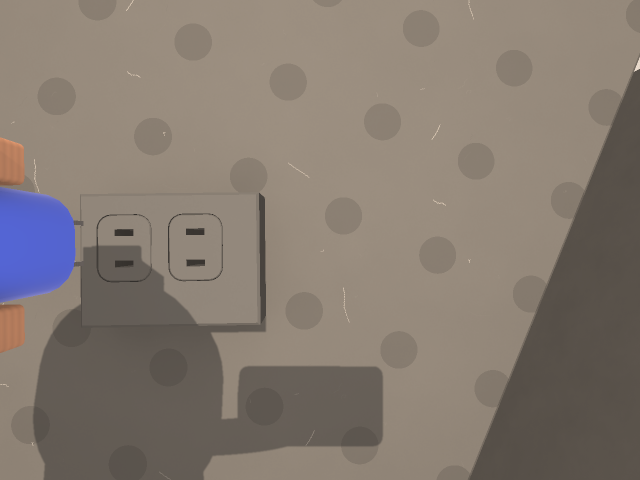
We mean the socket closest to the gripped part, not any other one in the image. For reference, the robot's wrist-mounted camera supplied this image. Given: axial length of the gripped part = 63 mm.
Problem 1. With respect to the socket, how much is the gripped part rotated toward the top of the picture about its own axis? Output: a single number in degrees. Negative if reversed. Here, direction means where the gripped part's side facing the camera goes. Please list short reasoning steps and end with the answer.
Across its tip, its midline runs from (74, 221) to (74, 265)
Matched to the socket, that would run from (74, 221) to (74, 265)
So it's rolled about 0°
Final answer: 0
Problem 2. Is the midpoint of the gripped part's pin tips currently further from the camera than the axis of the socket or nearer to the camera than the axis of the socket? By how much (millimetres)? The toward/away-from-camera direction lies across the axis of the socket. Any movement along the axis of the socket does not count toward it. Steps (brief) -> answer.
Tip at (74, 243), socket at (124, 248)
Gap along the axis ≈ 32.7 mm
Pushed straight in, it lands at (124, 243)
Its miss has a component of 0.2 px nearer to the camera
Scale that way ≈ 2.49 px/mm
Offset = 0.2 / 2.49 = 0.1 mm
Final answer: nearer, 0.1 mm
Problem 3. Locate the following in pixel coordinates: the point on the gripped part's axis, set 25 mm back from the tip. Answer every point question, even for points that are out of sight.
(13, 244)
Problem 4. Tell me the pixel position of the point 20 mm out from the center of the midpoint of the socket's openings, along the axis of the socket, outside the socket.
(96, 249)
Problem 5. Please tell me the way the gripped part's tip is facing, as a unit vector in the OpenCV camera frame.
[-0.01, 0.01, 1.00]
